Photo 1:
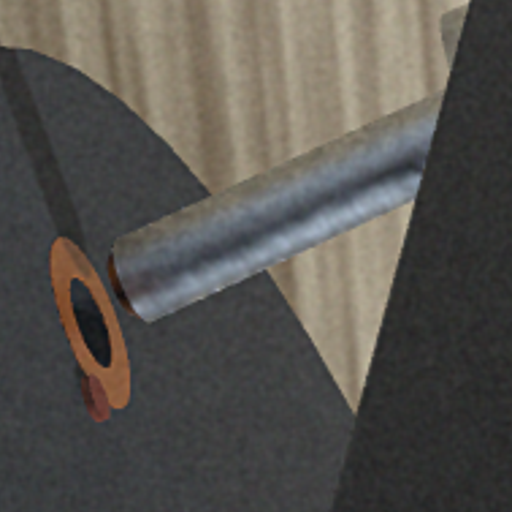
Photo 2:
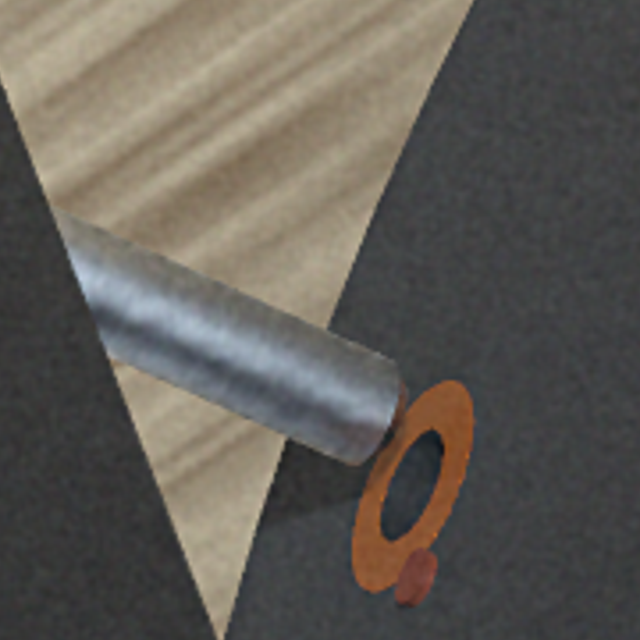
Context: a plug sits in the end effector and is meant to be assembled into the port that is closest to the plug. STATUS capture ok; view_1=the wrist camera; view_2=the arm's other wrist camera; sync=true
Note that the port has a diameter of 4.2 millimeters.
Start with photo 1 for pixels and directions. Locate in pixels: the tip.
(121, 285)
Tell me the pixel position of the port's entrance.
(90, 322)
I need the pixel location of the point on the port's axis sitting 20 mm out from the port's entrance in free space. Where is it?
(510, 142)
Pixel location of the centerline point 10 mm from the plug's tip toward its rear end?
(326, 192)
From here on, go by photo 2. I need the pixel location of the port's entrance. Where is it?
(412, 485)
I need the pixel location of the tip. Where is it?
(386, 419)
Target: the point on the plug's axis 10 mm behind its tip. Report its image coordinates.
(141, 309)
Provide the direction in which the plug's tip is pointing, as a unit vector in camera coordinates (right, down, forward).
[0.88, 0.43, 0.18]
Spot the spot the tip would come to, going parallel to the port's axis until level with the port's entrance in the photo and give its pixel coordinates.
(417, 434)
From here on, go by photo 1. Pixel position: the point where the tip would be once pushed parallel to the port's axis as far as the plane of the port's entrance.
(95, 297)
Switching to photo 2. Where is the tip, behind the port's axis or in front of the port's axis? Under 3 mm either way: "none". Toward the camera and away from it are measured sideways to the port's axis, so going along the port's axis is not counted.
none
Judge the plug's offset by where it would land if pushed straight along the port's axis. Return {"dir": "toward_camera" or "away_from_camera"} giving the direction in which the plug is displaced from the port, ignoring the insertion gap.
{"dir": "away_from_camera"}
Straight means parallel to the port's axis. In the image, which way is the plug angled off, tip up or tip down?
Tip up
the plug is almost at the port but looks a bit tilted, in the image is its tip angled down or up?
its tip is angled up.
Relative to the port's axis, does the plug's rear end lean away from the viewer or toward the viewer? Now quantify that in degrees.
away, 1°
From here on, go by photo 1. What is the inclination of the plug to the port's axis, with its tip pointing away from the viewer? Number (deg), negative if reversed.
1
